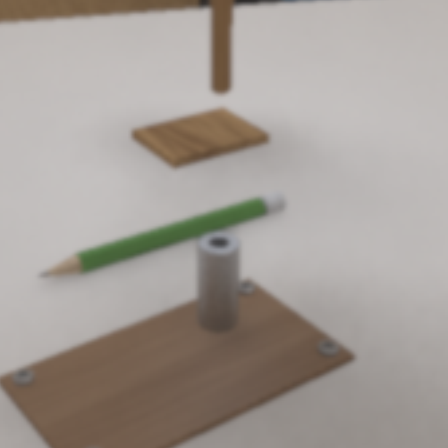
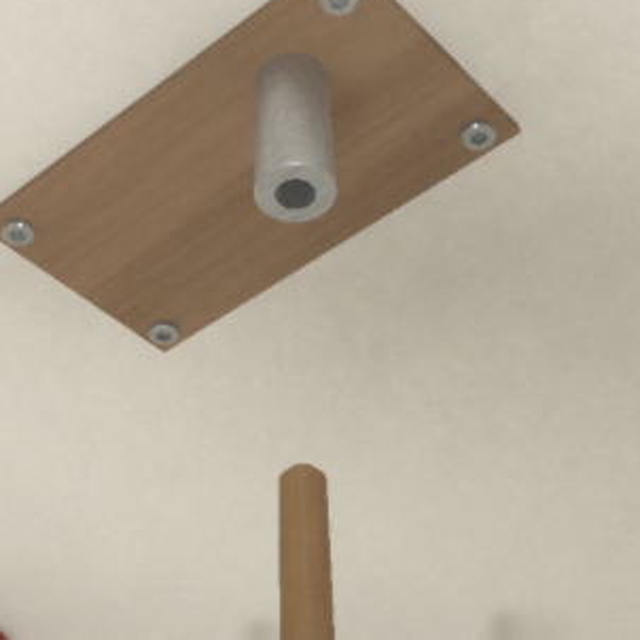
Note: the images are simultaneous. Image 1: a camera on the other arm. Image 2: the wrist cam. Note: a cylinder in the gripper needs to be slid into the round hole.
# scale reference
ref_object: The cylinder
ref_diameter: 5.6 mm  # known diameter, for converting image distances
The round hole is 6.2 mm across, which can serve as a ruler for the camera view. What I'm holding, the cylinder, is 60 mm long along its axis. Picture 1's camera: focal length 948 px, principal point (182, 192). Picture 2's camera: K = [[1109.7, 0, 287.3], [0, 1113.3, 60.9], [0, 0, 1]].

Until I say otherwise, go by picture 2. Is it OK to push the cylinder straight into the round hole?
Yes. It's lined up and straight, so guide it straight in.
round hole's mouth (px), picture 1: (219, 242)
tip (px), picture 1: (220, 92)
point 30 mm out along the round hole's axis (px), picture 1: (220, 147)
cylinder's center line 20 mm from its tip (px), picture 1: (221, 18)
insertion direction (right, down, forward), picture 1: [0.00, 0.88, 0.47]
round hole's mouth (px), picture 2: (295, 194)
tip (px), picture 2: (302, 472)
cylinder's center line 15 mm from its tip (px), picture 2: (306, 602)
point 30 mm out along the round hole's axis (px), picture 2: (300, 359)
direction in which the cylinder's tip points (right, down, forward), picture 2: [-0.02, -0.59, 0.80]
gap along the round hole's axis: 46.0 mm
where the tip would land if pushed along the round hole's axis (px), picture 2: (293, 193)
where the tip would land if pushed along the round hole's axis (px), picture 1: (218, 242)
